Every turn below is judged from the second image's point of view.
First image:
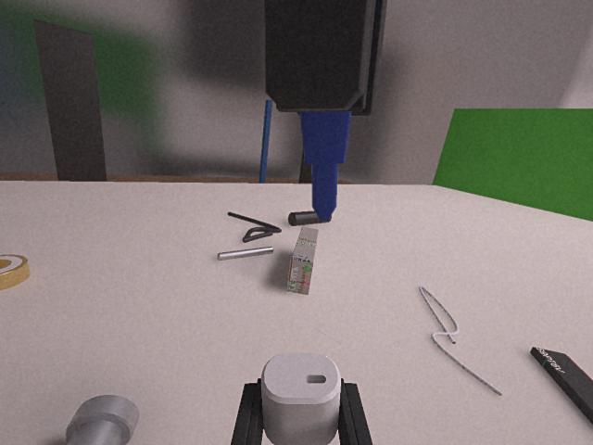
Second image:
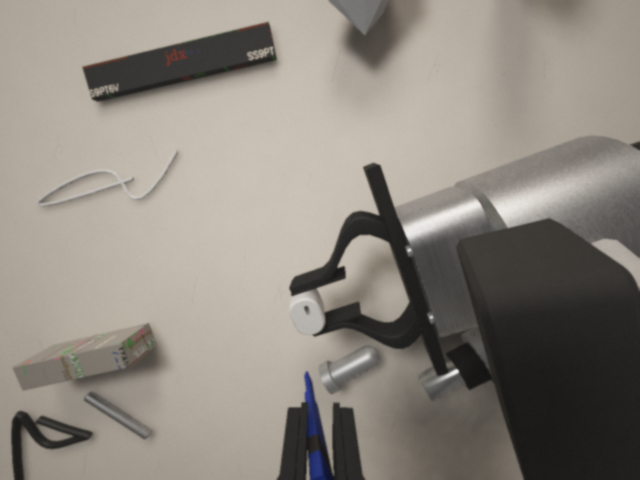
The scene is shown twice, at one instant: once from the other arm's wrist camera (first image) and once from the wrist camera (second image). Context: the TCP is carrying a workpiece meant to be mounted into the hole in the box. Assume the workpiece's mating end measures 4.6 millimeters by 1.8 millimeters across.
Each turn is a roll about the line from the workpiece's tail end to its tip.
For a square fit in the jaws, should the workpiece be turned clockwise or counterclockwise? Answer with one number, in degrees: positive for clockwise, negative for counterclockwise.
+21

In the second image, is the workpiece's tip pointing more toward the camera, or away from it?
away
